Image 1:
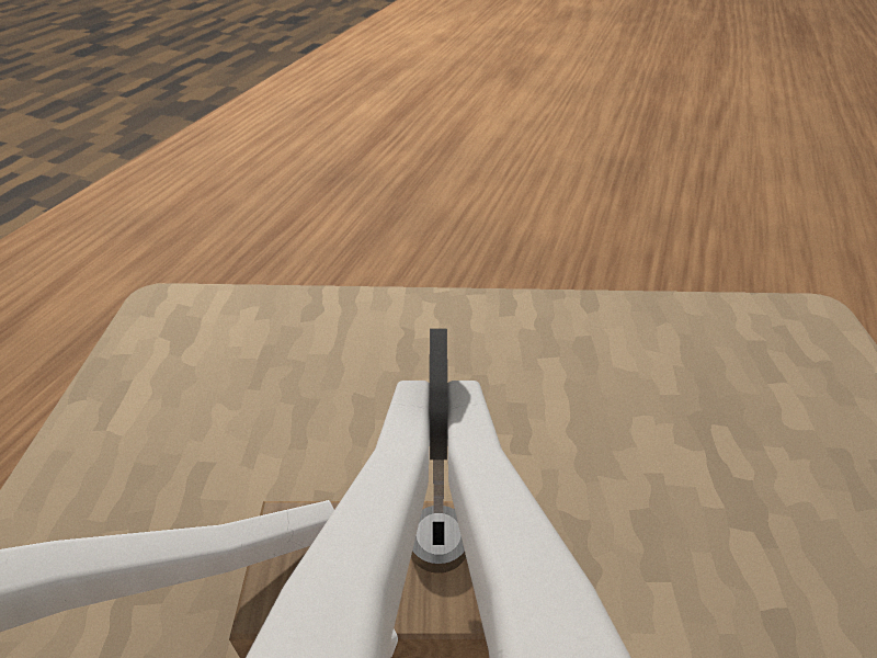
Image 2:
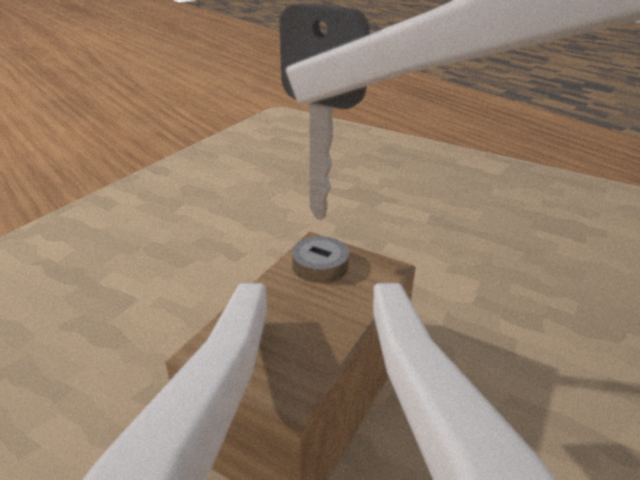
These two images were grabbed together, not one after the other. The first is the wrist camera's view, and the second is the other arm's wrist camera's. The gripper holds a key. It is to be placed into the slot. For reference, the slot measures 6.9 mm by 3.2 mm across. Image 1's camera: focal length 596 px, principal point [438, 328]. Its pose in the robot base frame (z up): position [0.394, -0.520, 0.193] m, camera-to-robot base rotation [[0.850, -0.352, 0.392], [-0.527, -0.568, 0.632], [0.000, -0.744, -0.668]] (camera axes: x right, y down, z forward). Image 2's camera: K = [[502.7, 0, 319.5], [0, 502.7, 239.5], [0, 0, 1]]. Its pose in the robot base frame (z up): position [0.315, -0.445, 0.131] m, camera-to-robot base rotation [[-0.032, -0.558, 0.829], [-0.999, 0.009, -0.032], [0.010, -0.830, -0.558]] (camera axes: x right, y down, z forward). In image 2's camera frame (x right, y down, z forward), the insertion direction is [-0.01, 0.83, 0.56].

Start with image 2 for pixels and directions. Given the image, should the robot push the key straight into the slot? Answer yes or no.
Yes. It's lined up and straight, so push it straight in.
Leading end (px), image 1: [438, 509]
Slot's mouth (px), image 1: [438, 533]
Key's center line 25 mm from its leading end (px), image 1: [438, 450]
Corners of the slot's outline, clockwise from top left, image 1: [432, 521], [444, 521], [444, 545], [432, 545]
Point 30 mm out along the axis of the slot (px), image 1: [438, 468]
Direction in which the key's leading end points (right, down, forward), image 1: [0.00, 0.74, 0.67]
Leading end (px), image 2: [321, 217]
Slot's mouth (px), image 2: [320, 251]
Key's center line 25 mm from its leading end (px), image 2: [322, 135]
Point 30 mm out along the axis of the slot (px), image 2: [321, 159]
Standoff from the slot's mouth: 12 mm
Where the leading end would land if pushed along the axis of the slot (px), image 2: [320, 251]
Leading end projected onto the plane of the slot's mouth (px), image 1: [438, 533]
